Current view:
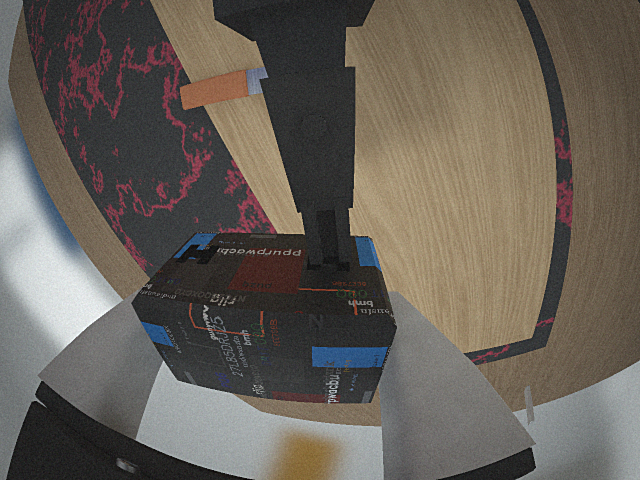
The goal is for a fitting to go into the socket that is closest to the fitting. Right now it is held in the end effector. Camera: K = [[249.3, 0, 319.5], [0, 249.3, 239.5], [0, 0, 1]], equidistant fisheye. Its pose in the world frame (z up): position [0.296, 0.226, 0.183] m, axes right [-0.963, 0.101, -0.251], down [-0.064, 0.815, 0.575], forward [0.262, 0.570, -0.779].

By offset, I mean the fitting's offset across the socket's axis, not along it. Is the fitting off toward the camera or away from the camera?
away from the camera

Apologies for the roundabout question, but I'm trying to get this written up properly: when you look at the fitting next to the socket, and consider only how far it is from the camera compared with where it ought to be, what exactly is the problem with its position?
It's too far from the camera

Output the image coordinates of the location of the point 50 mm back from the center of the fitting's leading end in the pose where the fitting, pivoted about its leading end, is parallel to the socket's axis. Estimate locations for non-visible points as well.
(335, 47)

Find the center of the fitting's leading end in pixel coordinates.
(331, 251)

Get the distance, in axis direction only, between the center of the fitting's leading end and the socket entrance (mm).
1.2 mm

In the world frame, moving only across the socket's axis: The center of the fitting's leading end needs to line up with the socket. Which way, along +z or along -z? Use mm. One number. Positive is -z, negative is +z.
-1.8

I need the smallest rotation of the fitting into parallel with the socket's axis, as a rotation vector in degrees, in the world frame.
[7, 0, -6]

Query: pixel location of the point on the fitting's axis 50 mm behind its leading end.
(304, 44)

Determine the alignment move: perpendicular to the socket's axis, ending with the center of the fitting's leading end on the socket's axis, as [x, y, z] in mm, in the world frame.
[0.3, -0.3, 1.8]

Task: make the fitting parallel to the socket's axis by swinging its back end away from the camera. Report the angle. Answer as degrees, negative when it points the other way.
+6

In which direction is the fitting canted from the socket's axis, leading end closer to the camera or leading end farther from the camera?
Farther

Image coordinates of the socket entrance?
(328, 259)

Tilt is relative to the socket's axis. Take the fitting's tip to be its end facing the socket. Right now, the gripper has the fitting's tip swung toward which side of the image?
Right

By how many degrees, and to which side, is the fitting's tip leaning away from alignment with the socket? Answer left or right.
7 degrees, right

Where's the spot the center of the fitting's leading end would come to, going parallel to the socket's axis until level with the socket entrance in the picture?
(331, 255)
